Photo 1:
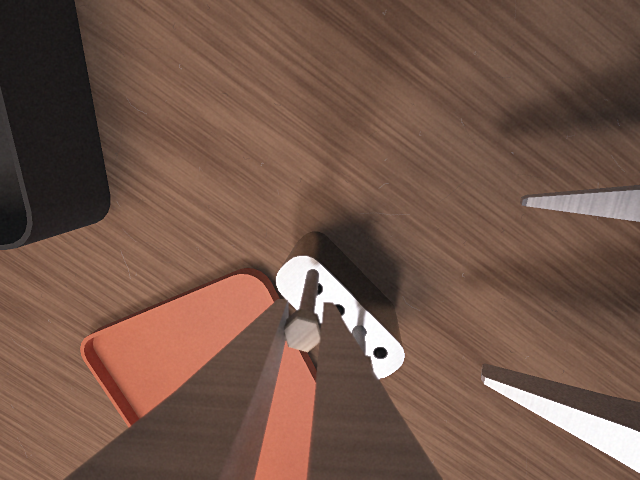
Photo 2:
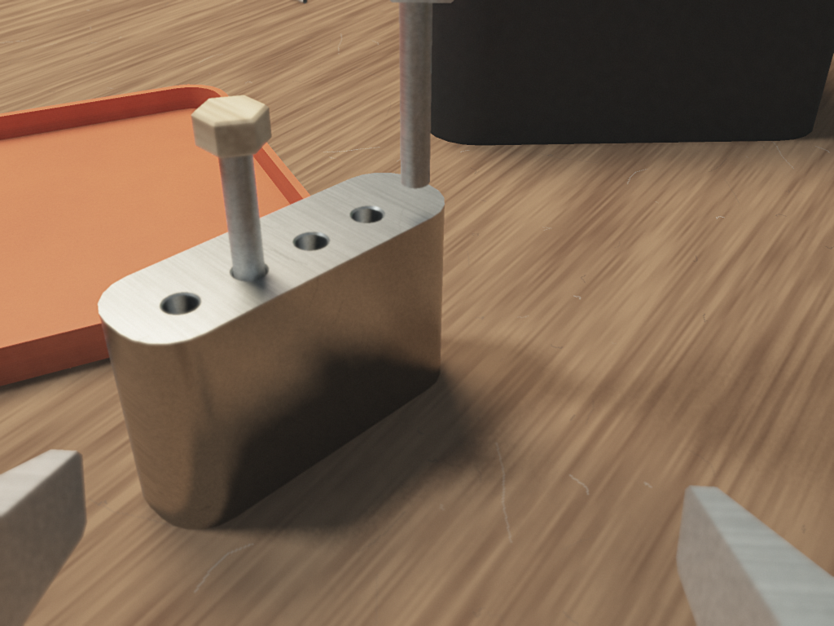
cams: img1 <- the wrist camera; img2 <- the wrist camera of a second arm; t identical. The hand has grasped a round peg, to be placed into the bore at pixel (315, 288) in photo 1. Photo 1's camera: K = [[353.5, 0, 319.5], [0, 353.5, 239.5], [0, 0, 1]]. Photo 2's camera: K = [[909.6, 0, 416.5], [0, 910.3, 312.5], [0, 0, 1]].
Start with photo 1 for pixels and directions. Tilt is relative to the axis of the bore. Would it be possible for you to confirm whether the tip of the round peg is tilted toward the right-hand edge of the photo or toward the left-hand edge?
It is tilted toward the left-hand edge.

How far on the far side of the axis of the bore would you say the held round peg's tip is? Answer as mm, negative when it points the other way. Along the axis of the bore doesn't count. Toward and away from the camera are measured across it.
-9.0
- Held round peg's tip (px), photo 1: (312, 275)
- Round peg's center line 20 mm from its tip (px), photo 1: (309, 294)
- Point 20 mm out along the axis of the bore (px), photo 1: (309, 308)
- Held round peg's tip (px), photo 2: (415, 180)
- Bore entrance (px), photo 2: (367, 214)
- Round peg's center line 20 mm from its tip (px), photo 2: (415, 84)
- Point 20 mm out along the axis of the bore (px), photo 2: (364, 120)
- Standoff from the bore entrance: 7.2 mm
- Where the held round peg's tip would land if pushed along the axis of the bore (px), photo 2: (415, 213)
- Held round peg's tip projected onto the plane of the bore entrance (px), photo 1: (314, 269)

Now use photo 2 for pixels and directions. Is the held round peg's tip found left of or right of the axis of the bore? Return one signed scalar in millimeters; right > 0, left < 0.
9.5

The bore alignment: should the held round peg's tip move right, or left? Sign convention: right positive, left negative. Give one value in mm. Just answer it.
-9.5

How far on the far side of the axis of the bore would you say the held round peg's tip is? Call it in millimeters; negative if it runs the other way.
0.3

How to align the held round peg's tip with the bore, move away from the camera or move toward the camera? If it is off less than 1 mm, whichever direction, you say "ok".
ok
